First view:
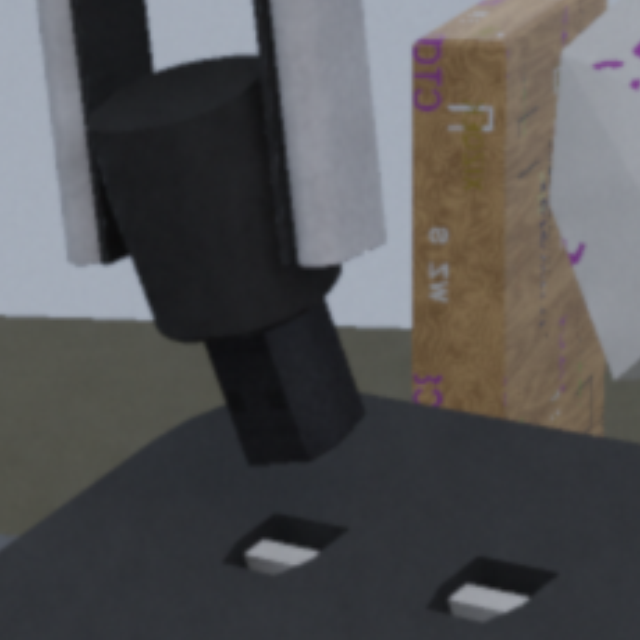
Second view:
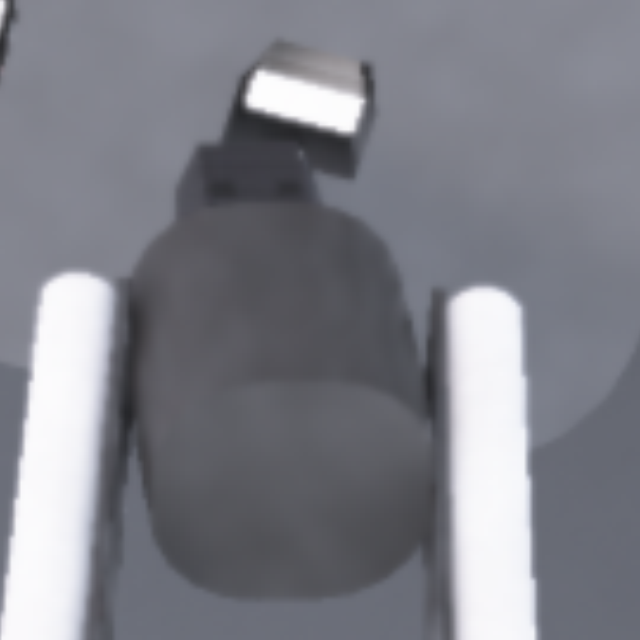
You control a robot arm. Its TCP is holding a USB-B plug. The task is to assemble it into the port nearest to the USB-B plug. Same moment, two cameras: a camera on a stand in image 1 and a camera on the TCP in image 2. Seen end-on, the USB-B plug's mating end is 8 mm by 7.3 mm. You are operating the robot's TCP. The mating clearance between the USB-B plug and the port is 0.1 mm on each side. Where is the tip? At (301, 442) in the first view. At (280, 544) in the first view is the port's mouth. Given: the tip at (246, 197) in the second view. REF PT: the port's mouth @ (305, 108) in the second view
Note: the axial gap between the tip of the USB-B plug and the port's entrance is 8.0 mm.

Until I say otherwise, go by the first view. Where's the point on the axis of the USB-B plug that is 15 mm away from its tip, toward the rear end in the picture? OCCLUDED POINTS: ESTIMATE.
(239, 268)
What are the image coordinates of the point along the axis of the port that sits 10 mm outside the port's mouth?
(247, 432)
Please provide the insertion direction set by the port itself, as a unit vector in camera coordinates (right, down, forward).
[0.26, 0.84, 0.47]
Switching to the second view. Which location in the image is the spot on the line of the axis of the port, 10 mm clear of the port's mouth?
(306, 185)
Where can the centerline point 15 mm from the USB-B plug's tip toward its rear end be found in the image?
(268, 335)
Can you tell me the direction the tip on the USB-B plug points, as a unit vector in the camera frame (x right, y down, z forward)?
[-0.11, -0.46, 0.88]
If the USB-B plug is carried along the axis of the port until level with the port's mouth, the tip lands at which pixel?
(247, 135)
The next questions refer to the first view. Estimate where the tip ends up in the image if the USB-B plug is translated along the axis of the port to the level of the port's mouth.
(327, 532)
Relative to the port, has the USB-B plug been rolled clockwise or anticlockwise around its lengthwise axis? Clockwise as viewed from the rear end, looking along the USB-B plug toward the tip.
anticlockwise
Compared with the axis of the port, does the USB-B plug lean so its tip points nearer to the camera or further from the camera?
nearer
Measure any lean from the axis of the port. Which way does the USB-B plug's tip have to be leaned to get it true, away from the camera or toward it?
Away
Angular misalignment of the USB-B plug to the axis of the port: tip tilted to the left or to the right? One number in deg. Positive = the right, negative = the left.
3
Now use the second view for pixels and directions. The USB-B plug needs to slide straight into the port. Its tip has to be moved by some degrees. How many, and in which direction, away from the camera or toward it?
2 degrees, away from the camera.
